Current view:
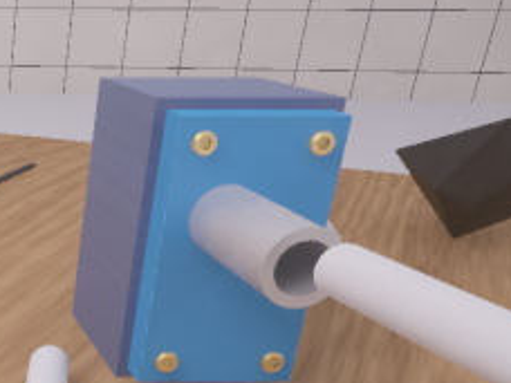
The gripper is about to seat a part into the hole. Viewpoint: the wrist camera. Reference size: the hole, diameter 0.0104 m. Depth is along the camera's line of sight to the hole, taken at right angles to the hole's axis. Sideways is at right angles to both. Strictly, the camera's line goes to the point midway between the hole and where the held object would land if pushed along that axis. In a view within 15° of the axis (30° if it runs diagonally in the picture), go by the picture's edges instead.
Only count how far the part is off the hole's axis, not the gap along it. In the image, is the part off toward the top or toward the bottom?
Top
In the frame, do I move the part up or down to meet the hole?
down
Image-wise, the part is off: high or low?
High
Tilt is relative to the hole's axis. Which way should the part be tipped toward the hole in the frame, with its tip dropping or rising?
rising
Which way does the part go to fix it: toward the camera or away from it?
Away from the camera, 2 mm.
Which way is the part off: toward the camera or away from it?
Toward the camera, 2 mm.
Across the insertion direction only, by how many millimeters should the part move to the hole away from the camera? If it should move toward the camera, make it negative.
+2 mm
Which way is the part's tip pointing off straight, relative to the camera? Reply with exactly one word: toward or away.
toward
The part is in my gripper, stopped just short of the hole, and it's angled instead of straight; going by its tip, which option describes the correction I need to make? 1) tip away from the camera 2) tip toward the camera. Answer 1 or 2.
1
